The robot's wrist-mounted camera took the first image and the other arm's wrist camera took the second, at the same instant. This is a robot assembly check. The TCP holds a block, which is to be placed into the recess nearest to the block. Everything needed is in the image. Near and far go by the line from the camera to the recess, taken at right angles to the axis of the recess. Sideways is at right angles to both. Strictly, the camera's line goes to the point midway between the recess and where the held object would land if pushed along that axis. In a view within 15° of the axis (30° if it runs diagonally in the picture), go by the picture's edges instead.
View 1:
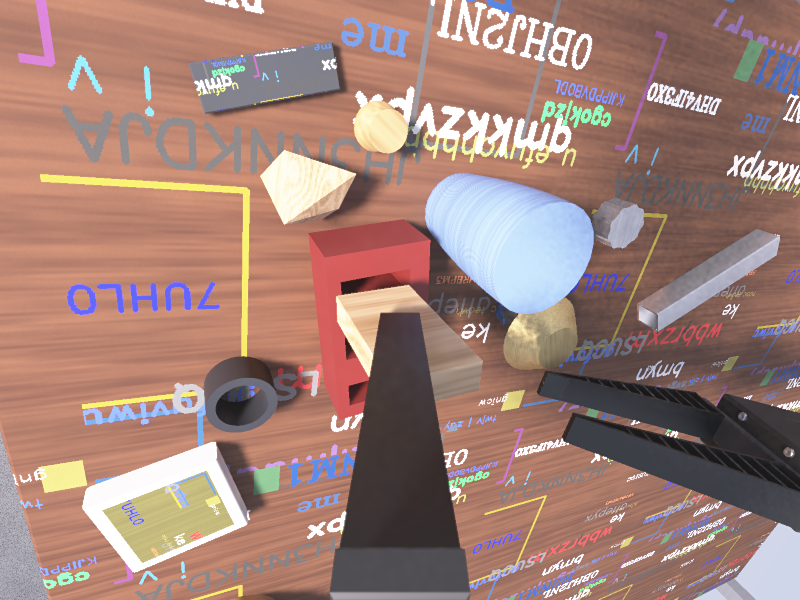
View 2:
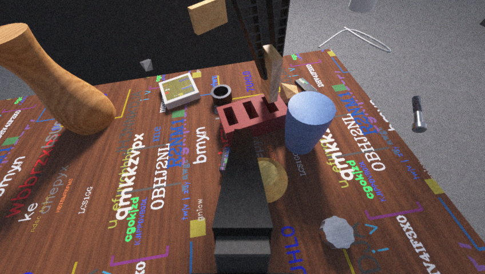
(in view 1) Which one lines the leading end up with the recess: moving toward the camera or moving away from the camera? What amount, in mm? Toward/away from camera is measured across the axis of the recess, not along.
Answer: away, 3.3 mm
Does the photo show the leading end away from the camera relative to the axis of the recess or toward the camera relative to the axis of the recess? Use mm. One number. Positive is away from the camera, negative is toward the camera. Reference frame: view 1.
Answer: -3.3
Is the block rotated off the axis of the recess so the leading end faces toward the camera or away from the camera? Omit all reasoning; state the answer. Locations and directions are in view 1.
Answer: away
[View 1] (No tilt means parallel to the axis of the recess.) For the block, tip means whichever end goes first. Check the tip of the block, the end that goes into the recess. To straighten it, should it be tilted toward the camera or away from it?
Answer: Toward the camera
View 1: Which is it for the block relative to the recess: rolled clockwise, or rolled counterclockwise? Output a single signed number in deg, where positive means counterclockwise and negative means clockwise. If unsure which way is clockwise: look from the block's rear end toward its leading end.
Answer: -3
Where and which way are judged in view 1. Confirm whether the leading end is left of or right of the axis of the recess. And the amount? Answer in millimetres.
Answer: left, 5.5 mm
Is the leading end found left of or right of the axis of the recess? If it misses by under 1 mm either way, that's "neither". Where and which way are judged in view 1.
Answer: left
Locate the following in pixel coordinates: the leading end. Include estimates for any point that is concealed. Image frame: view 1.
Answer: (373, 302)
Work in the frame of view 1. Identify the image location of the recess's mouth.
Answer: (376, 288)
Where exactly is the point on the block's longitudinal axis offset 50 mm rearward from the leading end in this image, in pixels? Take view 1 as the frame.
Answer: (418, 362)
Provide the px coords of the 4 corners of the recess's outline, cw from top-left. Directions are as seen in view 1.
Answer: (340, 282), (410, 268), (410, 293), (342, 308)
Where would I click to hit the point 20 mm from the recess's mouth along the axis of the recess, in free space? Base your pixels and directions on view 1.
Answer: (392, 307)
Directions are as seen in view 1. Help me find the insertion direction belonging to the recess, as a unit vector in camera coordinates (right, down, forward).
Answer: [-0.39, -0.46, 0.80]
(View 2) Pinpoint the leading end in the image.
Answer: (268, 94)
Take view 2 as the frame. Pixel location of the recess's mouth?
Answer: (269, 103)
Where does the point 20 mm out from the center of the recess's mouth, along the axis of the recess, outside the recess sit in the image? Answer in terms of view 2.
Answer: (270, 93)
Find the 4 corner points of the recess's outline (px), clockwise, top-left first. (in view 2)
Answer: (261, 97), (269, 94), (279, 110), (270, 113)
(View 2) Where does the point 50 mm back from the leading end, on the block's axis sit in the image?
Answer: (271, 63)
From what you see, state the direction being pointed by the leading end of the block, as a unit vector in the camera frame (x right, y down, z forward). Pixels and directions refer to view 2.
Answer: [0.05, 0.58, 0.81]
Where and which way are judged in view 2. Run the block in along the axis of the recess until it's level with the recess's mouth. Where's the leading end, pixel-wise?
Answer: (268, 100)
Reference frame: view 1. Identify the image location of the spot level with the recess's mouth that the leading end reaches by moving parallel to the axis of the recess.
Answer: (364, 290)
